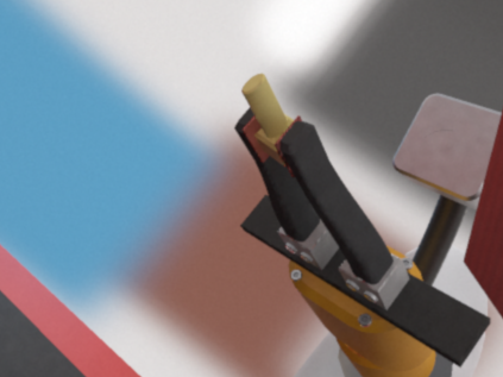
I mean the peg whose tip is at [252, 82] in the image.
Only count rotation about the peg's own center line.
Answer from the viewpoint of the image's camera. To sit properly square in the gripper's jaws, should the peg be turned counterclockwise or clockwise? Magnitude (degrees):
counterclockwise, 8.6°
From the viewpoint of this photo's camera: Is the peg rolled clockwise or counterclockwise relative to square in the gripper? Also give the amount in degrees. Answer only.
clockwise, 8.6°
